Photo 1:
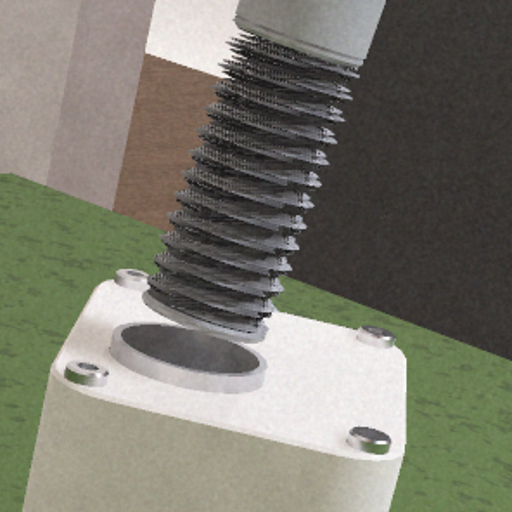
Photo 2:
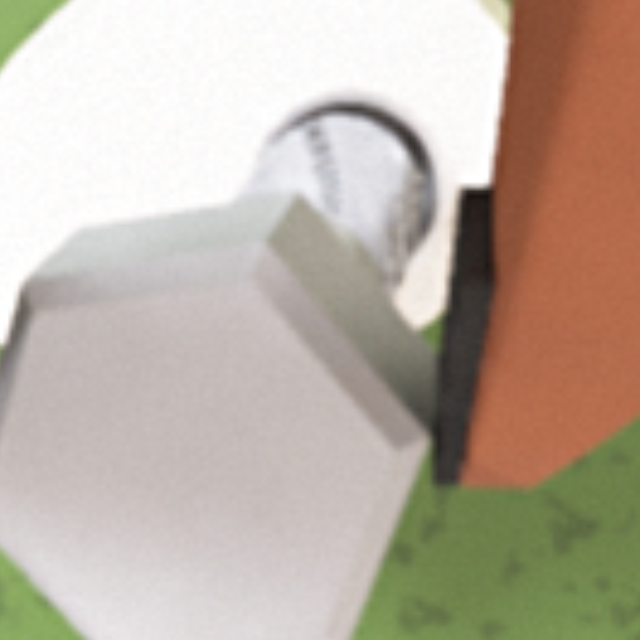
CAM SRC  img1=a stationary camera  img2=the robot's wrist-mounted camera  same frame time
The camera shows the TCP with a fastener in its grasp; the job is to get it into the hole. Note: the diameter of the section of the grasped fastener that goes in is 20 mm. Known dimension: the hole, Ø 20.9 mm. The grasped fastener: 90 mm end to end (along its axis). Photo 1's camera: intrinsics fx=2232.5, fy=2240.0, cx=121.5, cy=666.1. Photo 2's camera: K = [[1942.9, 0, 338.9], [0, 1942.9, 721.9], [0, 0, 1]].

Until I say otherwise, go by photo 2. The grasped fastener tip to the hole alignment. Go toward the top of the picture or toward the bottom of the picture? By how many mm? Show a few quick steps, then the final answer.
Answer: Tip at (338, 204), hole at (348, 195)
Gap along the axis ≈ 4.2 mm
Pushed straight in, it lands at (338, 194)
Its miss has a component of 0.2 px toward the top of the picture
Scale that way ≈ 8.75 px/mm
Offset = 0.2 / 8.75 = 0.0 mm
Answer: 0.0 mm
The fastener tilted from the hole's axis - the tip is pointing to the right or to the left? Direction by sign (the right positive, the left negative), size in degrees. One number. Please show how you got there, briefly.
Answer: Tip at (338, 204)
50 mm back along its center line: (269, 327)
If it were straight, that would be at (342, 343)
The difference has a component of 73.1 px to the left
At about 11.05 px/mm, that's 73.1 / 11.05 = 6.6 mm
Its back end leans asin(6.6 / 50) = 8° that way, so its tip points to the right
Answer: 8
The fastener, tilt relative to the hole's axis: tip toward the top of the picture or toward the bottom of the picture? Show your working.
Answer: Tip at (338, 204)
50 mm back along its center line: (269, 327)
If it were straight, that would be at (342, 343)
The difference has a component of 14.5 px toward the top of the picture
At about 10.73 px/mm, that's 14.5 / 10.73 = 1.4 mm
Its back end leans asin(1.4 / 50) = 2° that way, so its tip points toward the bottom of the picture
Answer: Down
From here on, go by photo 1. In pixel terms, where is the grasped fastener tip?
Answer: (202, 320)
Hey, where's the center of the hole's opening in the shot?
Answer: (190, 348)
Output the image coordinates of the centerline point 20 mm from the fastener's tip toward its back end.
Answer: (247, 189)
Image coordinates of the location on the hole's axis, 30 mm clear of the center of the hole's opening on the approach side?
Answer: (235, 146)
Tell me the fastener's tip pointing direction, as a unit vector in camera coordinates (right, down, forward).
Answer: [-0.31, 0.89, 0.33]
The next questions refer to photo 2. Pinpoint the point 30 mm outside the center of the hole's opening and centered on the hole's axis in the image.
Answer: (351, 268)
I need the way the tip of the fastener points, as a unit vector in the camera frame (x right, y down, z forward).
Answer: [0.13, -0.46, 0.88]
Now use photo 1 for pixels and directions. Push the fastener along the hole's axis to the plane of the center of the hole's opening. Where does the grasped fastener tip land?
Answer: (196, 348)
